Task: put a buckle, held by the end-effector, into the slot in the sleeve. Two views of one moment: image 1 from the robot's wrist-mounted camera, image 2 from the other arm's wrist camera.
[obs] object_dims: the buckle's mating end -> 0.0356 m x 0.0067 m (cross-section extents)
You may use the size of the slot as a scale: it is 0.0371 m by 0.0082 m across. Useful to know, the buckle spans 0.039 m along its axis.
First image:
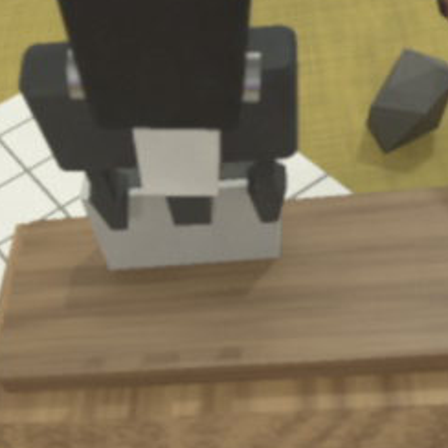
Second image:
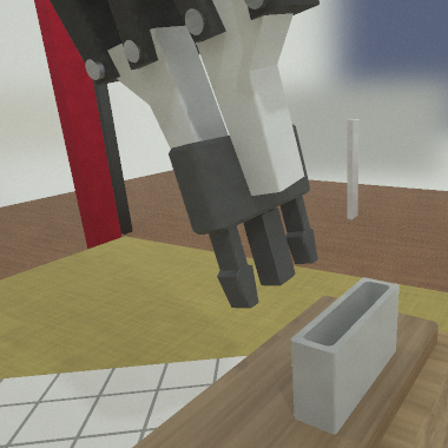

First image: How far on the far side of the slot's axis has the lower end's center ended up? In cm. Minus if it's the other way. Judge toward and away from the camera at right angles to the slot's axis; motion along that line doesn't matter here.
-1.99
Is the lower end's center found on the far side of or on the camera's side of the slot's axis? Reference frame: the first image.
camera's side
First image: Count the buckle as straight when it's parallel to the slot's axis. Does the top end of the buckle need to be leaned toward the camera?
No
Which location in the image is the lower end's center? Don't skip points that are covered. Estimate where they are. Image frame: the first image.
[193, 211]
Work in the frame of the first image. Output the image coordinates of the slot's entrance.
[176, 171]
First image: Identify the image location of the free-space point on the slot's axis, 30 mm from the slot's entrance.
[143, 43]
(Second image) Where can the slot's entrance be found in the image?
[351, 309]
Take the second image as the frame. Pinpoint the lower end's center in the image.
[278, 281]
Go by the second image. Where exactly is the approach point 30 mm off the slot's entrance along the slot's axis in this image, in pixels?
[352, 199]
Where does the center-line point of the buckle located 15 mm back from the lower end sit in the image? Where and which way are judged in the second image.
[264, 228]
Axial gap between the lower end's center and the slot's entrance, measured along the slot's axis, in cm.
0.66 cm
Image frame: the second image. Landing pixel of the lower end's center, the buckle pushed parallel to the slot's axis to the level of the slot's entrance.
[279, 302]
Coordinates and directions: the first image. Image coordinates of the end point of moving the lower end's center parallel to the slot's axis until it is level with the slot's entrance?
[199, 235]
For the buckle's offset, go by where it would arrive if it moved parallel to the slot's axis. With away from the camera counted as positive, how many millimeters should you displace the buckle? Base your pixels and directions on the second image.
-4.9 mm
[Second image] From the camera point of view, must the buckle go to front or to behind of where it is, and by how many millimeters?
To front, 4.9 mm
